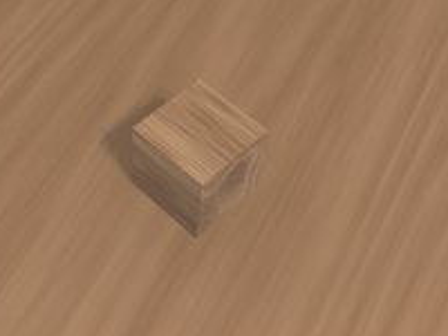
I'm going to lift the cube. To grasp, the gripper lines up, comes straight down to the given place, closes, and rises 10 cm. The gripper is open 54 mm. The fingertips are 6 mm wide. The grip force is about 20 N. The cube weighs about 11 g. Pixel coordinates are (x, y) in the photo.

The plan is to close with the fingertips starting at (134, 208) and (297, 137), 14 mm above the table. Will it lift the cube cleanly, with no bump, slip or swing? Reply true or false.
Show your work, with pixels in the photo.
Way in: clear.
The fingers overlap it by 12 mm from their tips.
Width at the pads: 28 mm
Once gripped, the pads press on it about 10° from head-on.
Weight: about 11 g
Center of mass: (197, 157), 9 mm horizontally from the middle of where it's gripped
The pads can hold that.
Answer: true
